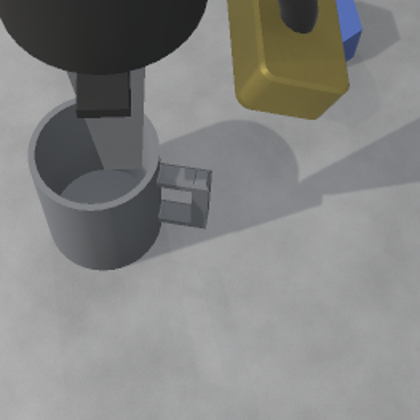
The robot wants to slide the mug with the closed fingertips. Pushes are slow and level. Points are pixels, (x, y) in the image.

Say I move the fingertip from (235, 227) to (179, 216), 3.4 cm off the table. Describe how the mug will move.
It slides along with almost no turn.
